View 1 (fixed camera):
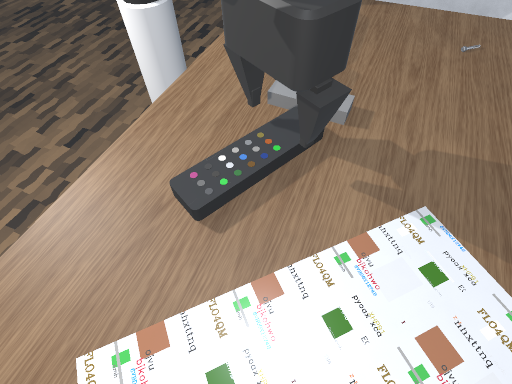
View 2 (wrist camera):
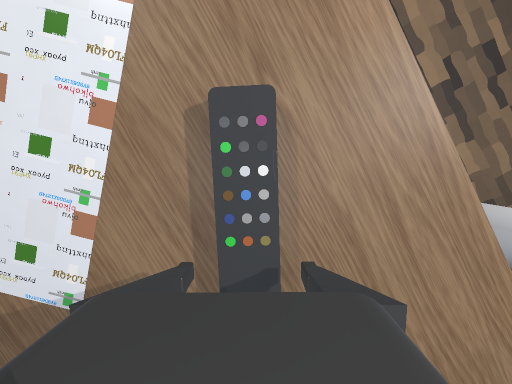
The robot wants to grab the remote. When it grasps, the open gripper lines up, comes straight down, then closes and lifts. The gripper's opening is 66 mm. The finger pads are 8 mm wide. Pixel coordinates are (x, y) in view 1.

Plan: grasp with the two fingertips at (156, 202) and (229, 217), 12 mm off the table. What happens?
A finger catches its edge, and pushes it aside.
